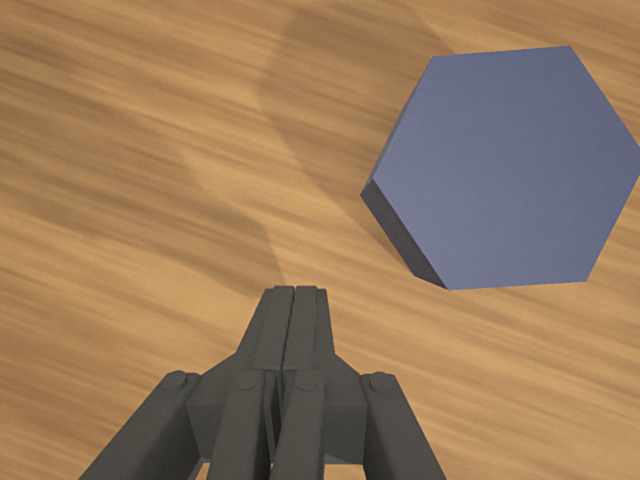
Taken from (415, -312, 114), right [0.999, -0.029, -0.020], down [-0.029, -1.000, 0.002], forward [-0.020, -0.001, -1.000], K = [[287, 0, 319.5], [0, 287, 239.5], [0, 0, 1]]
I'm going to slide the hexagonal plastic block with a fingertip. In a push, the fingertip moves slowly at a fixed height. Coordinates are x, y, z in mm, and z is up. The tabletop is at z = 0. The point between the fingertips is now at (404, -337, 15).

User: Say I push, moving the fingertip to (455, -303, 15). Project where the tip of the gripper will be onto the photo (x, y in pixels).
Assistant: (441, 209)

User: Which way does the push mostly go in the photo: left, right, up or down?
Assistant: right

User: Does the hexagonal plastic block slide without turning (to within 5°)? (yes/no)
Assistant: yes
